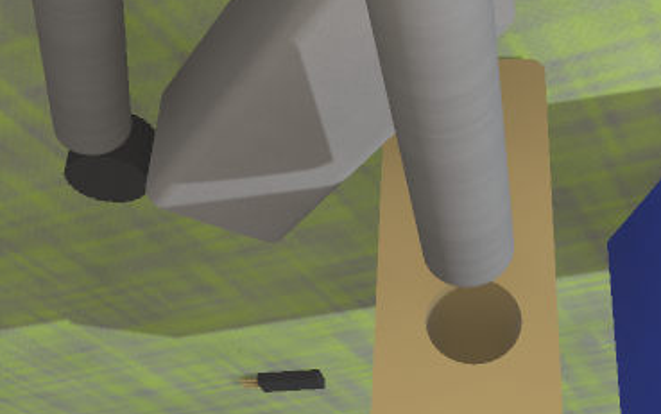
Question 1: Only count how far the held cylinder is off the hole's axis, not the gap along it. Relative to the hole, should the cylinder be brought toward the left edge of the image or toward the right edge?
It should be brought toward the right edge.

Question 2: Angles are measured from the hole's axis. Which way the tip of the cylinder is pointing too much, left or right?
It points too much to the right.

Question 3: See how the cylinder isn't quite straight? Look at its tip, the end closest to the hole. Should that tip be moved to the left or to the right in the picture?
Left

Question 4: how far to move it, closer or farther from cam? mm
closer, 8 mm

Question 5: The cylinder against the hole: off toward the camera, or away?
away

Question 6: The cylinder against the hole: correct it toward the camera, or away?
toward the camera
